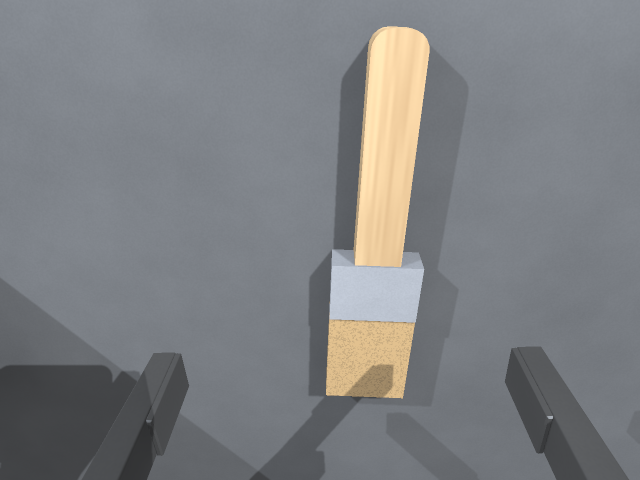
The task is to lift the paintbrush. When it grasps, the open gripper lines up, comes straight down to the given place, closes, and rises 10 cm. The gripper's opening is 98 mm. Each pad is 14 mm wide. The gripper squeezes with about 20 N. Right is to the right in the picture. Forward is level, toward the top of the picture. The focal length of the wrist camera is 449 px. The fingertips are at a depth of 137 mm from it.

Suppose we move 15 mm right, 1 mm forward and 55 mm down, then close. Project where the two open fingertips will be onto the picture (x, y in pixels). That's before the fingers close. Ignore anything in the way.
(258, 272) and (498, 266)

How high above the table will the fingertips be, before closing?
4 mm

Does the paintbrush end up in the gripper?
Yes.

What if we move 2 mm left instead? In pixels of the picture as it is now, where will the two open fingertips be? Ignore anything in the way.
(178, 369) and (500, 364)

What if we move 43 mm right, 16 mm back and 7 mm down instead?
(324, 392) and (622, 389)

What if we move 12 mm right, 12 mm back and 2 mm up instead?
(225, 401) and (539, 397)

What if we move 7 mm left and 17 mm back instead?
(173, 408) and (476, 404)
